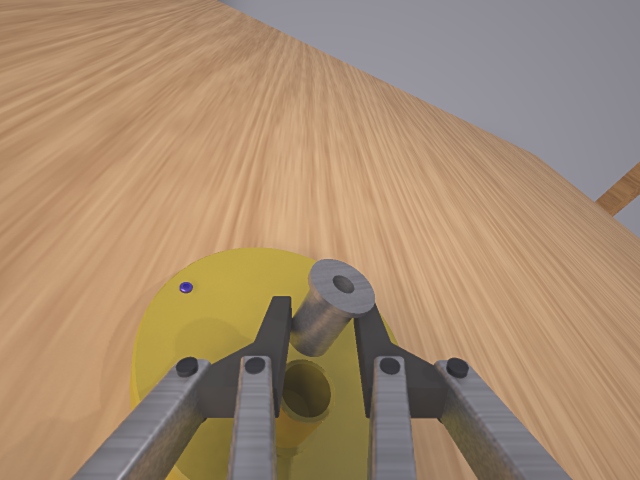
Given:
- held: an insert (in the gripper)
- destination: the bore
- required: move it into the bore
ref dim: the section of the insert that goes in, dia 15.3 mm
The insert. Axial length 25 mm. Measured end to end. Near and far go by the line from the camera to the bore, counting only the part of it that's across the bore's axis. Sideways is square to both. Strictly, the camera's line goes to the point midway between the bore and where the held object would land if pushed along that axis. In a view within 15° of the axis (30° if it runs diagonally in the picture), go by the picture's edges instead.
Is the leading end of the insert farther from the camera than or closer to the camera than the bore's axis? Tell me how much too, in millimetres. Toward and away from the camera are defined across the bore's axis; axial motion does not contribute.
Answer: 13.9 mm farther
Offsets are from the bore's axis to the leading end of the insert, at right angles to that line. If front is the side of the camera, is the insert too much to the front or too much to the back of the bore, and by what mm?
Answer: Too much to the back, 13.9 mm.
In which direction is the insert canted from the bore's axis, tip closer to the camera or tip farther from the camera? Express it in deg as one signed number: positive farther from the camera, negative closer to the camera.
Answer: -4
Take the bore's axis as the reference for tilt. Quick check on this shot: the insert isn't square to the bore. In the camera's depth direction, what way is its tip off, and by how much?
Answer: Toward the camera, 4°
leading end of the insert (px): (308, 336)
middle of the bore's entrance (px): (306, 389)
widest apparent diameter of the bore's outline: 56 px
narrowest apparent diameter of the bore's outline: 47 px
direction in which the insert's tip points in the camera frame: [-0.42, 0.74, 0.52]
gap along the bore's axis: 2.1 mm
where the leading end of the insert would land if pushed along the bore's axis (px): (306, 339)
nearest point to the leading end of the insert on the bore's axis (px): (309, 385)
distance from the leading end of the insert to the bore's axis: 16.5 mm
